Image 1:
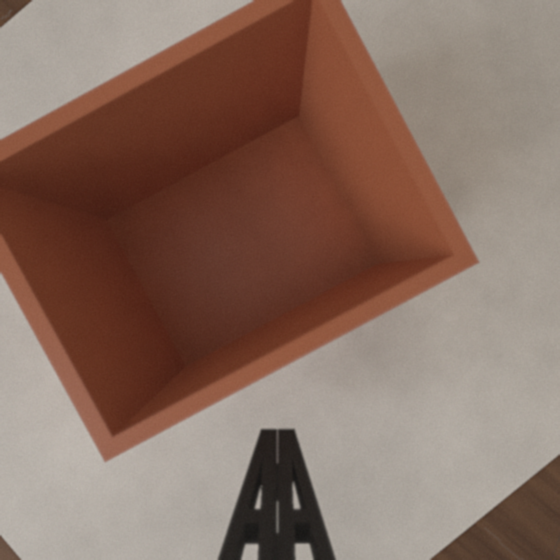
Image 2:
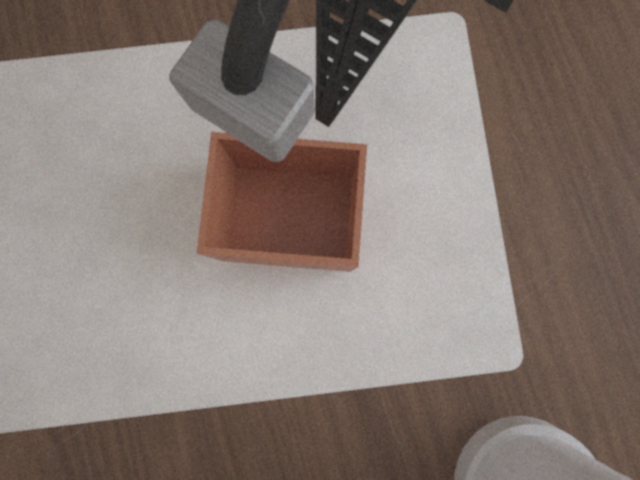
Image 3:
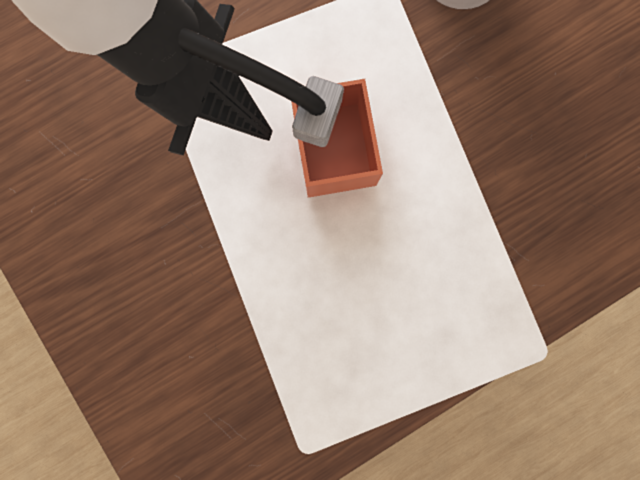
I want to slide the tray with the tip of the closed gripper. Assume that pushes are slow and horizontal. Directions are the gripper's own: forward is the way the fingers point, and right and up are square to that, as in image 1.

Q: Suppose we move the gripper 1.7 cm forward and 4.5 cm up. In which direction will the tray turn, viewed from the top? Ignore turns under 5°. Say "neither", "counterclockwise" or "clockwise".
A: counterclockwise

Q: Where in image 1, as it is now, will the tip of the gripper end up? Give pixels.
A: (277, 288)

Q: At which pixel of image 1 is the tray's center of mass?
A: (234, 235)

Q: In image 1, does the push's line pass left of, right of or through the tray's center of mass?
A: Right of it

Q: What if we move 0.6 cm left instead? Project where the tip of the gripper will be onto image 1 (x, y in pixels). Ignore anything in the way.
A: (257, 437)

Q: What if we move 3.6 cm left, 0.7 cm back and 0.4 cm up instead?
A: (156, 448)
